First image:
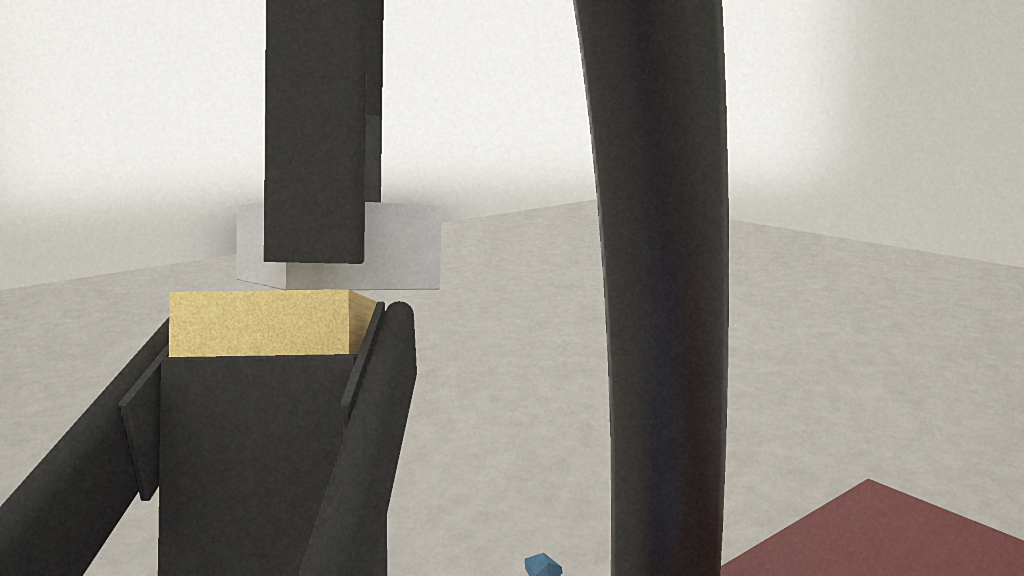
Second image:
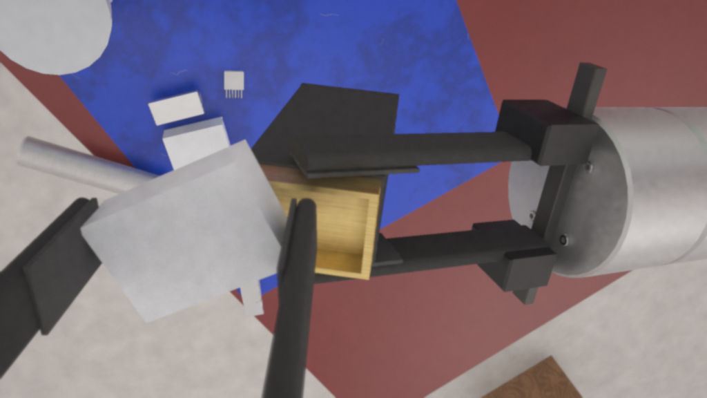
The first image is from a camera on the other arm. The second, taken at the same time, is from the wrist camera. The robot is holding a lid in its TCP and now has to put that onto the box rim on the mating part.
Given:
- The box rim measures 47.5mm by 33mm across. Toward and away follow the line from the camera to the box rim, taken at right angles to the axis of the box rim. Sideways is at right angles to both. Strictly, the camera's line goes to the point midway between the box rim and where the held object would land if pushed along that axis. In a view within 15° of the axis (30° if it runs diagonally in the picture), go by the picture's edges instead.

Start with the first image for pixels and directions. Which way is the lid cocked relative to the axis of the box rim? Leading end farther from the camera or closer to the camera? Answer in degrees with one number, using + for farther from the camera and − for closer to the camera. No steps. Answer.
7.6

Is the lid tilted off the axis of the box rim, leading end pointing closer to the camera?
no

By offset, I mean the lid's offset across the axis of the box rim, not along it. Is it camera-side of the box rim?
No.

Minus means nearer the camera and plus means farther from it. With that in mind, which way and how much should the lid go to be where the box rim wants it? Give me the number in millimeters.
-32 mm

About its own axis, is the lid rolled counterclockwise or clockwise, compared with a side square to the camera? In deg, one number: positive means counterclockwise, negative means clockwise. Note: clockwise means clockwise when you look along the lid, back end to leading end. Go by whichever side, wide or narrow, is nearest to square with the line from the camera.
17.7

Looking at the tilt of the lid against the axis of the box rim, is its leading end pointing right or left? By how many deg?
left, 0.5 deg

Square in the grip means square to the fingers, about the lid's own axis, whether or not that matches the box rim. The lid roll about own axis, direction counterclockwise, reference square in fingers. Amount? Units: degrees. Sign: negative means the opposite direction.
24.0

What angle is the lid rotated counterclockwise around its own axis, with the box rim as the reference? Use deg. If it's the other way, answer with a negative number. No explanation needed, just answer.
28.4

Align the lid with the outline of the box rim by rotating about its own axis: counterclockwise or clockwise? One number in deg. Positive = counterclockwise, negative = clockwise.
-28.4
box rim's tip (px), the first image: (290, 298)
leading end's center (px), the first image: (331, 284)
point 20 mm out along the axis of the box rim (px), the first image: (290, 206)
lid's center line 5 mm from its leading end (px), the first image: (332, 264)
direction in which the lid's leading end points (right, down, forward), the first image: [-0.02, 1.00, 0.05]
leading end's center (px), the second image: (202, 217)
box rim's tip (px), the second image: (303, 229)
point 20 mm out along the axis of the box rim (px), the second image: (290, 261)
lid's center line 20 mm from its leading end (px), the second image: (187, 248)
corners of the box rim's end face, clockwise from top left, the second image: (234, 176), (378, 194), (368, 279), (235, 261)
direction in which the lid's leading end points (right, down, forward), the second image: [-0.01, -0.42, 0.91]
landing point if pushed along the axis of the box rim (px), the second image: (208, 209)
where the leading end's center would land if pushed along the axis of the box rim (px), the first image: (331, 306)

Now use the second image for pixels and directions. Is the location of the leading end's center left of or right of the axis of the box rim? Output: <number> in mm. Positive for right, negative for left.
-31

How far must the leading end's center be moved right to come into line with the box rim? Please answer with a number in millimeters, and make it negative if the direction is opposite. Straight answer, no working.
31
